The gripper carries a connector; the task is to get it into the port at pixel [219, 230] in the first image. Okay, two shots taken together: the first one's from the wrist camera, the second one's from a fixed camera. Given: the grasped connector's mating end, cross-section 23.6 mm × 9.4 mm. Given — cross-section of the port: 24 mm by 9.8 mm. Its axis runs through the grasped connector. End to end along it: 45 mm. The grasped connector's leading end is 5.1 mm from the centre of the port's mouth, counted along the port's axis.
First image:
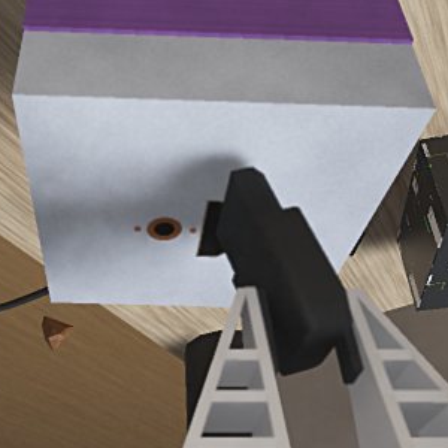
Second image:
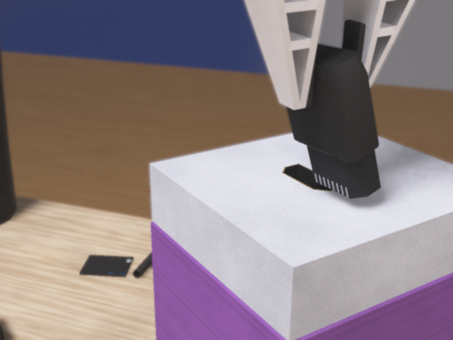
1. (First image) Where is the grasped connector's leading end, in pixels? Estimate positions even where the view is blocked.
[239, 199]

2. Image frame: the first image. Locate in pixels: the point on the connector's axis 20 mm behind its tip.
[270, 261]

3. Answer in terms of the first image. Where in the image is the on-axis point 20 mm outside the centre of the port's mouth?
[224, 288]

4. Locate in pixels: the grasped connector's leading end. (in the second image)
[343, 183]

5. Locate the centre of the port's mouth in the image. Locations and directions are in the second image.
[309, 177]

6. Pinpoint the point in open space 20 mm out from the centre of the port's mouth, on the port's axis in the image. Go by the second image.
[312, 122]

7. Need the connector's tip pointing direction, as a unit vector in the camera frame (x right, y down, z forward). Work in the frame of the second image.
[0.26, 0.83, 0.49]

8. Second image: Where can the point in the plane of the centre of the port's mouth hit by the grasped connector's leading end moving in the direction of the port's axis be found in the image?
[341, 198]

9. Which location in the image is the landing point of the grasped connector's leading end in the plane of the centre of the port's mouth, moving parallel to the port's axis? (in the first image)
[237, 185]

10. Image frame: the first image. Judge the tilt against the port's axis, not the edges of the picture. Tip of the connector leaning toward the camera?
Yes

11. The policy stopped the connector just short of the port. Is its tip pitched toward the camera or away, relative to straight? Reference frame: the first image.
Its tip is pitched toward the camera.

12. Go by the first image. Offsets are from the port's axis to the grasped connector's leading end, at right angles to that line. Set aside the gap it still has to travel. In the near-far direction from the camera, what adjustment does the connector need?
Move it farther from the camera.
